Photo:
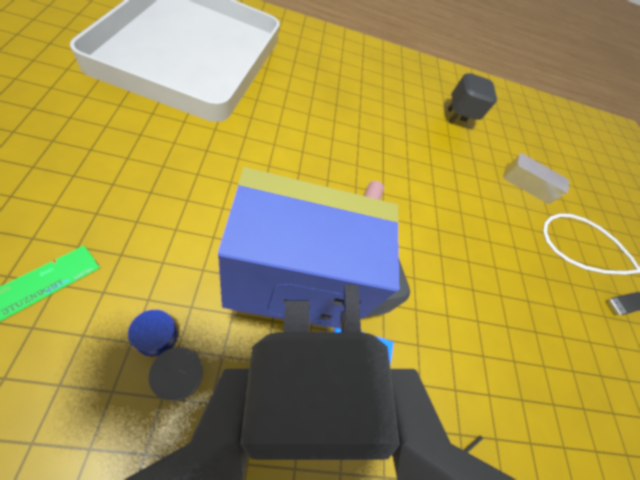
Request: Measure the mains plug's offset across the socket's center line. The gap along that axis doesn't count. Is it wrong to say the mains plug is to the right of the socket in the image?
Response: No
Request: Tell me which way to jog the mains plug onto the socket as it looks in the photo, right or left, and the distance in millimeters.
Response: Left, 3.3 millimeters
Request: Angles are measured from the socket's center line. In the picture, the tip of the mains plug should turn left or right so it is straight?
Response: right
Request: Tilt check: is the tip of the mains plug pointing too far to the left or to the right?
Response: left
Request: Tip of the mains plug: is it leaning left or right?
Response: Left.
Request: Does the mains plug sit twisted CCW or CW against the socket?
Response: It sits twisted 14° CCW.
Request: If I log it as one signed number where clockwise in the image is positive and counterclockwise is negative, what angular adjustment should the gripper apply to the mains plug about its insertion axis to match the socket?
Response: 14°
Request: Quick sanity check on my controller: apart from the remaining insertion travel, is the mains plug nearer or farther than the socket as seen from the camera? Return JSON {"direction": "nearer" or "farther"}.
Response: {"direction": "nearer"}
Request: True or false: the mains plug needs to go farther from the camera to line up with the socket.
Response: True
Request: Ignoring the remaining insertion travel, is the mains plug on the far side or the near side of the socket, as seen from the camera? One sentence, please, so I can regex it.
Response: It is on the near side.
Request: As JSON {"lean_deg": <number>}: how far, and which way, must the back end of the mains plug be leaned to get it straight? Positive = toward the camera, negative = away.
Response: {"lean_deg": -3}
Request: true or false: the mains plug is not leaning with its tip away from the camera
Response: false
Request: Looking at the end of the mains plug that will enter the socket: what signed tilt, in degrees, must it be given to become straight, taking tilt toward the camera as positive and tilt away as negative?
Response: 3°
